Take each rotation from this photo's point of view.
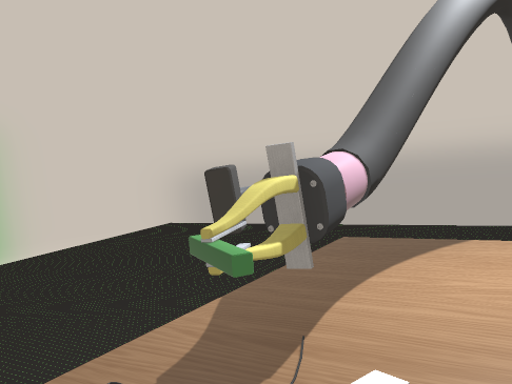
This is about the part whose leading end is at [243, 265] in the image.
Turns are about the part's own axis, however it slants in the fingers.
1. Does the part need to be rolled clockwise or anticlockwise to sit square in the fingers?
Anticlockwise
